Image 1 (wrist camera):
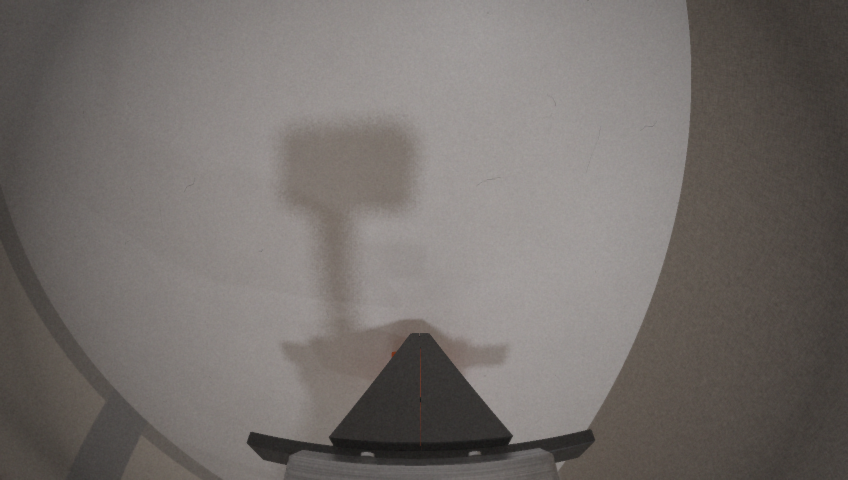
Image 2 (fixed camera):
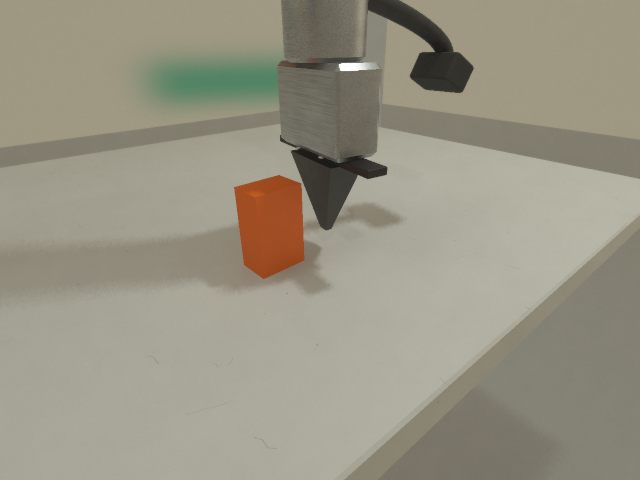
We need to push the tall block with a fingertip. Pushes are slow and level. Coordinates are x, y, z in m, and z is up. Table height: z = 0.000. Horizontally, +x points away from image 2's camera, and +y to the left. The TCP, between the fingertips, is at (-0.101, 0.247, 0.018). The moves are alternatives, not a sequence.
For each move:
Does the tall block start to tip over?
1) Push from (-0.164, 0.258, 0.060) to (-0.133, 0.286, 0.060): Yes
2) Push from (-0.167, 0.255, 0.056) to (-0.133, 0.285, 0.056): Yes
